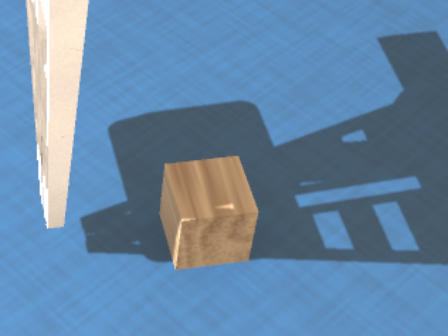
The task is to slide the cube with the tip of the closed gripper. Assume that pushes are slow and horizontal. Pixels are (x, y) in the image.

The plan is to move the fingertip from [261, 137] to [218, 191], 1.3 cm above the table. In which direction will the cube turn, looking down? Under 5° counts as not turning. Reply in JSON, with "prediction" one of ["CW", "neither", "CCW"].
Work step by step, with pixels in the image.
In the image, it goes mostly down.
The center of mass is at [206, 212]. Projected to the push's height, it's at [207, 208].
The push's line passes through the center of mass.
Pushing down, through the center of mass, slides it with almost no turn.
Answer: {"prediction": "neither"}
